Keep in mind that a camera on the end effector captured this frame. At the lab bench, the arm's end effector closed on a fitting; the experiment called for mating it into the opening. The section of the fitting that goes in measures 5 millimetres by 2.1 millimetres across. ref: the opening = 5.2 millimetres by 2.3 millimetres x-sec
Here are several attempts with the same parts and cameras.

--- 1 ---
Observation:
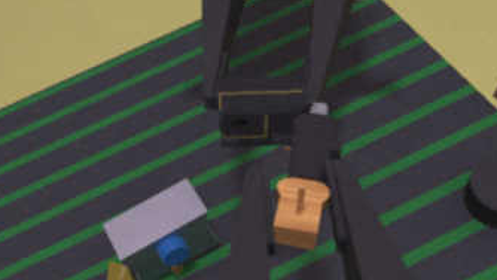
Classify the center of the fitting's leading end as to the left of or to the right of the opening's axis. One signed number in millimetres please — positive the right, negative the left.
24.7
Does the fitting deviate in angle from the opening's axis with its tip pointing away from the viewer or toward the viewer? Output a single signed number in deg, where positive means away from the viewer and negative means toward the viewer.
7
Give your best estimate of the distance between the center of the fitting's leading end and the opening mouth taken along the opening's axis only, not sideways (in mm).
0.7

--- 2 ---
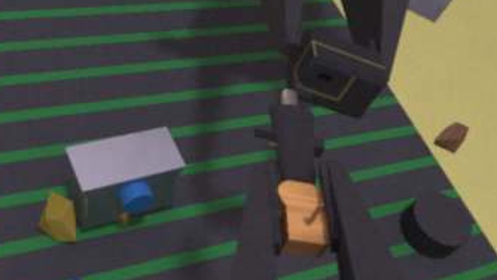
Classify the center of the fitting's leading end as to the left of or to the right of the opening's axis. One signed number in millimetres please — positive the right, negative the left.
-10.8
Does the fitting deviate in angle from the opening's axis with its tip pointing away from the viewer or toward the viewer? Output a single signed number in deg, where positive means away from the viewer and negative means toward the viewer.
-3
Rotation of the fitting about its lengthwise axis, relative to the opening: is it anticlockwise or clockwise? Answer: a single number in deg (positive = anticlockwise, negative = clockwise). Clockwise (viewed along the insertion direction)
8
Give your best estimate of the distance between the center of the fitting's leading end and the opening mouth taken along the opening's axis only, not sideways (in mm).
6.0

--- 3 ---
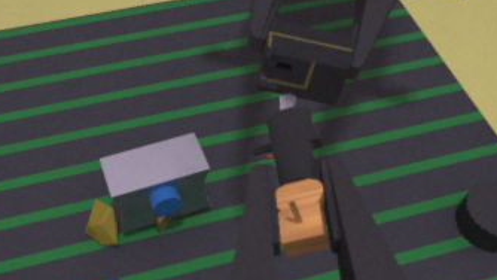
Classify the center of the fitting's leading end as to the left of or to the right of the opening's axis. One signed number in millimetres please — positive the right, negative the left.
1.2
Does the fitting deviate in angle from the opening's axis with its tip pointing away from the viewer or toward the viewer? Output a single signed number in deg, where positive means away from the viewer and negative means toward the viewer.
-1
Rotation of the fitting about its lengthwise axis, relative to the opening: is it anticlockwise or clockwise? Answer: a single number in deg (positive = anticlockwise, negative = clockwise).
30
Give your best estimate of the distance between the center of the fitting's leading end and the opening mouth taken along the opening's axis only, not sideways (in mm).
9.9

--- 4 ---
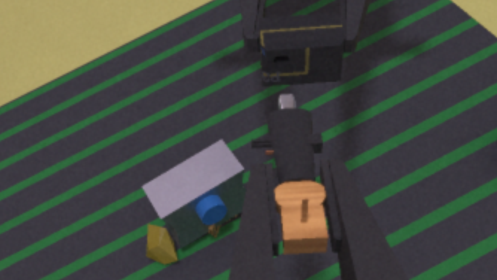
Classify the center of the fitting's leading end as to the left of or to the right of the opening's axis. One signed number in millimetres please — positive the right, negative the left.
0.0
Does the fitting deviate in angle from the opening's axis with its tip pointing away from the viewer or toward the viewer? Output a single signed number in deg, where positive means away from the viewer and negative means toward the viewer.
0
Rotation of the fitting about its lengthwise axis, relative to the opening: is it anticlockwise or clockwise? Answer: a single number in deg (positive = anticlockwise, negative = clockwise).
0
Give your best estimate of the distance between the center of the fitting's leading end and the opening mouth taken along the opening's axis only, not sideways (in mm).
18.6

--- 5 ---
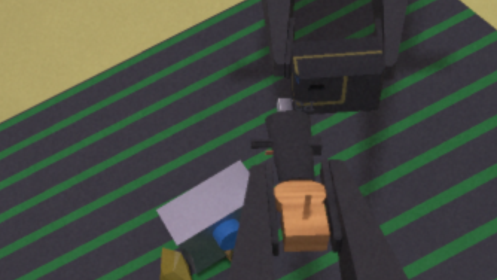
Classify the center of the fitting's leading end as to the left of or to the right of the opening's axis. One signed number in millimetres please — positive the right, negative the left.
-9.7
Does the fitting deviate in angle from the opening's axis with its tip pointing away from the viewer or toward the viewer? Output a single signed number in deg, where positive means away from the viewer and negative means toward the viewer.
2
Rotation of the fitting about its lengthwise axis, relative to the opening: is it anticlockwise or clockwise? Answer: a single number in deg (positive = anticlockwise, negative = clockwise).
-3
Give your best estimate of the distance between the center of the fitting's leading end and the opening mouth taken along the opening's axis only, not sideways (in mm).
1.1

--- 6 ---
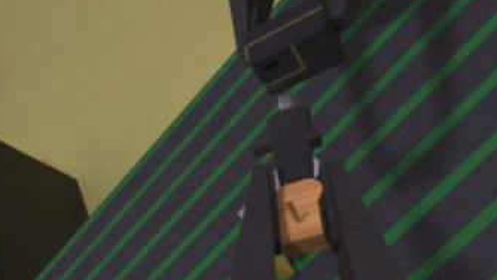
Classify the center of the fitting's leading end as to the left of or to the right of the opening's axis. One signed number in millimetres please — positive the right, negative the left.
3.1
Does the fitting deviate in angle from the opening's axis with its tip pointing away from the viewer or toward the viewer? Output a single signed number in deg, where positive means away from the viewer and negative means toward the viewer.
0
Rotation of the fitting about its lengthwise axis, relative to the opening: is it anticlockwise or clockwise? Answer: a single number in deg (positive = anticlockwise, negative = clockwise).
-9
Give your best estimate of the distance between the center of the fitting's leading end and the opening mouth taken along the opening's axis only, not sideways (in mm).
11.0

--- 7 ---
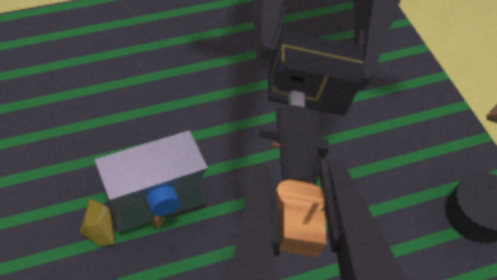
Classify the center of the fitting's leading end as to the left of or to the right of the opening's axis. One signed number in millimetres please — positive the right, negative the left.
0.0
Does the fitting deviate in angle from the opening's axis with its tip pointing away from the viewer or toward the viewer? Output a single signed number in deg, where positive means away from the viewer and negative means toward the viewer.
0
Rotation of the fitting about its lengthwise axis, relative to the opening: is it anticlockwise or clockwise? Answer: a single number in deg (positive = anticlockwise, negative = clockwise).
0
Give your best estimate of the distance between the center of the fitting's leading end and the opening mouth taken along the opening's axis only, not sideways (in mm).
6.4
